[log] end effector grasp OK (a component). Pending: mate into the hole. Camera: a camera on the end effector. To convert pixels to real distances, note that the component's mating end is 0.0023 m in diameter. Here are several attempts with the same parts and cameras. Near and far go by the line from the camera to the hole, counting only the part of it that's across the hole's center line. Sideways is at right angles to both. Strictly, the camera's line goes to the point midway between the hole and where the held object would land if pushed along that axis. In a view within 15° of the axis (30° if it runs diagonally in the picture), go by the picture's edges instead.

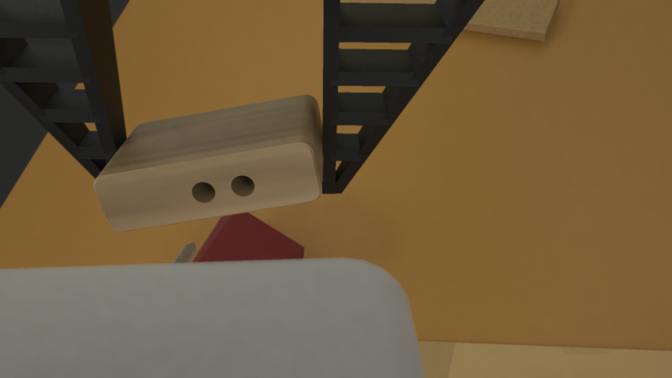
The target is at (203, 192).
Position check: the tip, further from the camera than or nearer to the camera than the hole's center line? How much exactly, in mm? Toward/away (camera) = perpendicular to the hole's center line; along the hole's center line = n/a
4 mm further
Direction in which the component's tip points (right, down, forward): [0.01, -0.28, 0.96]
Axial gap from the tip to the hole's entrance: 11 mm

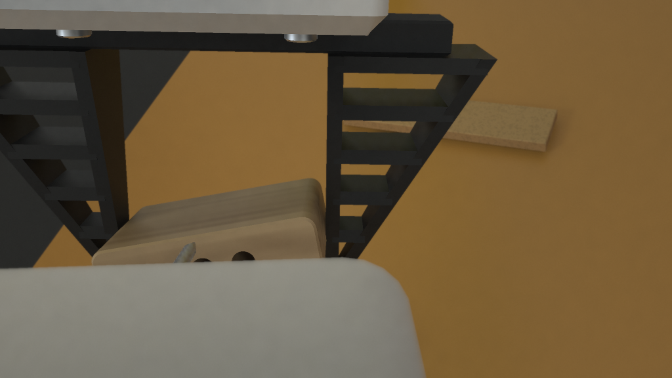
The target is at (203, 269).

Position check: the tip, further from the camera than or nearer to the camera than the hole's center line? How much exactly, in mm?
5 mm nearer
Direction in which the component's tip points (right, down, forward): [0.01, -0.28, 0.96]
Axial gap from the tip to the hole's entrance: 4 mm

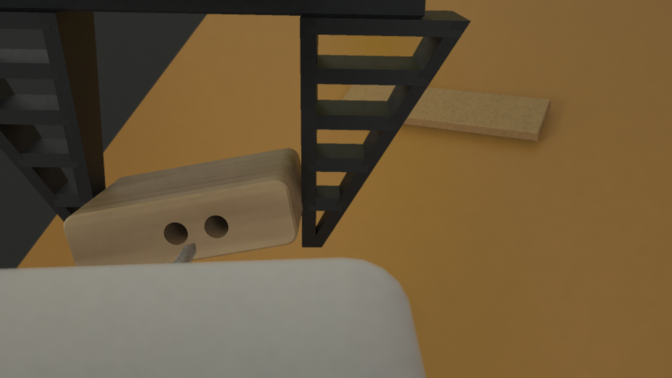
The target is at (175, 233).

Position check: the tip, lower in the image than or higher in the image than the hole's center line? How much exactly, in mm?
0 mm
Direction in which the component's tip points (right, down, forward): [0.01, -0.27, 0.96]
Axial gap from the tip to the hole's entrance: 5 mm

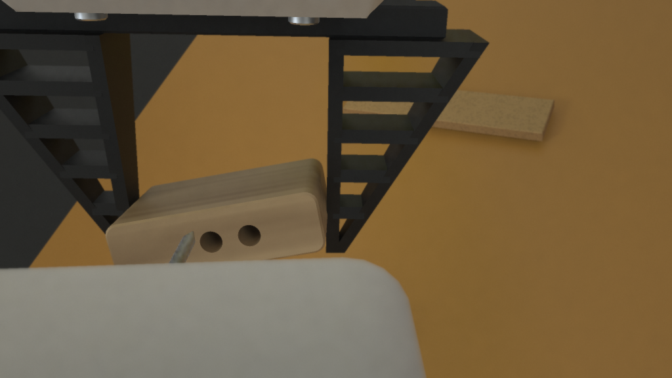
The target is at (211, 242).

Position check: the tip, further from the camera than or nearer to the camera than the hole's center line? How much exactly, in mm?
5 mm nearer
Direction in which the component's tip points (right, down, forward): [0.01, -0.37, 0.93]
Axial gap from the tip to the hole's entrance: 11 mm

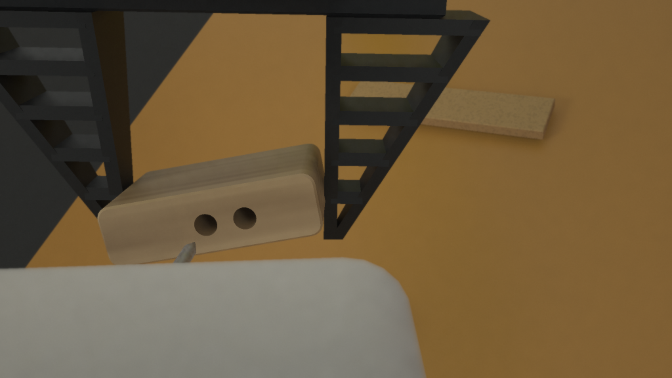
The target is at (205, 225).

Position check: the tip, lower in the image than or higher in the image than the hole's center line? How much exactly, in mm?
0 mm
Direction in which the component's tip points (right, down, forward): [0.01, -0.28, 0.96]
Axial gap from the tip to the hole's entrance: 9 mm

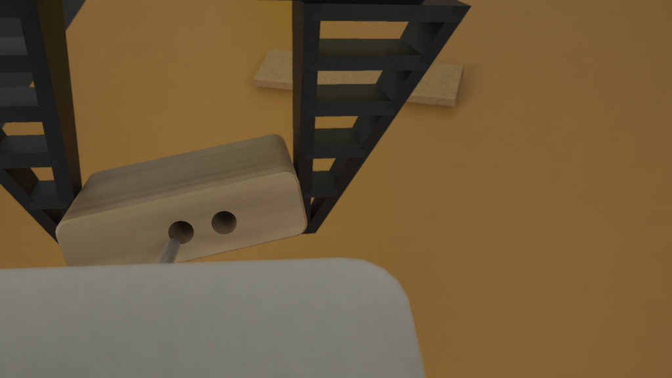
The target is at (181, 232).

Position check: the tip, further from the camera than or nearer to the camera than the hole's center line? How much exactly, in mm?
1 mm further
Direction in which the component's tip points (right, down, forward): [-0.07, -0.33, 0.94]
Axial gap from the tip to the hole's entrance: 0 mm

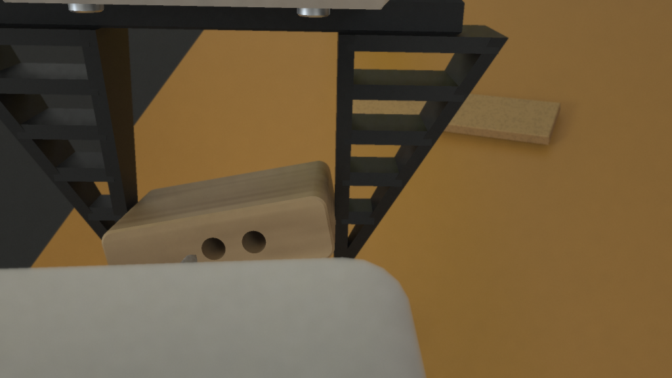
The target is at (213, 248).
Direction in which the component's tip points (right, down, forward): [0.01, -0.17, 0.98]
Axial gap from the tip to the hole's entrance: 5 mm

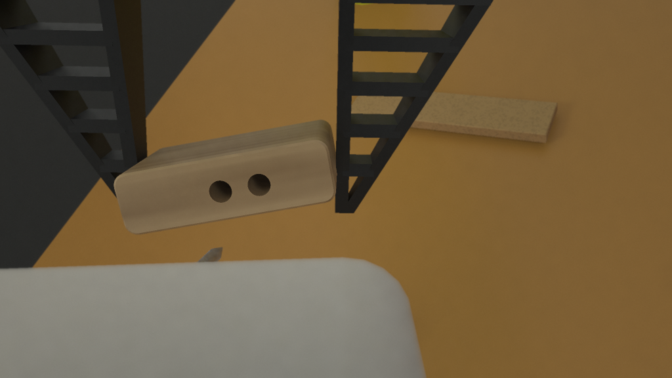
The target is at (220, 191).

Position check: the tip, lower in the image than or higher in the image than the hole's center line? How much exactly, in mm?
7 mm lower
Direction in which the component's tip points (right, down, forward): [0.17, -0.24, 0.96]
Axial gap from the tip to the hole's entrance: 13 mm
